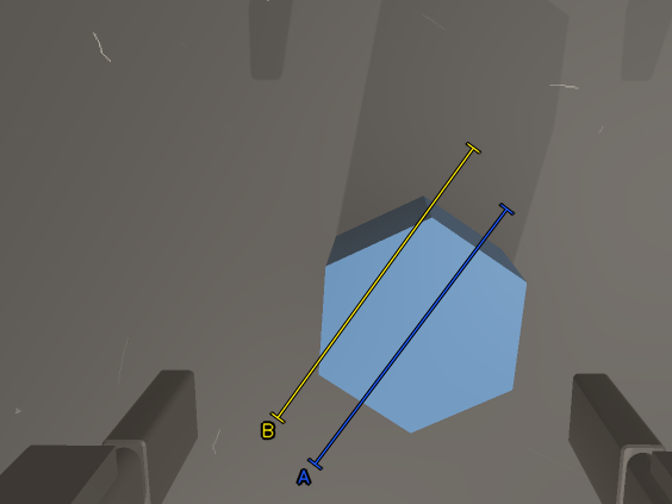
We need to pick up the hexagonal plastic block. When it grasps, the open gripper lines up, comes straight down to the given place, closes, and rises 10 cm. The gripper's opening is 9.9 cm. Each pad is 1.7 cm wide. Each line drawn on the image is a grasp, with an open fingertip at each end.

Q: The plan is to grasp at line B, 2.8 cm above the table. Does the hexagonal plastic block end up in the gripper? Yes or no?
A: Yes
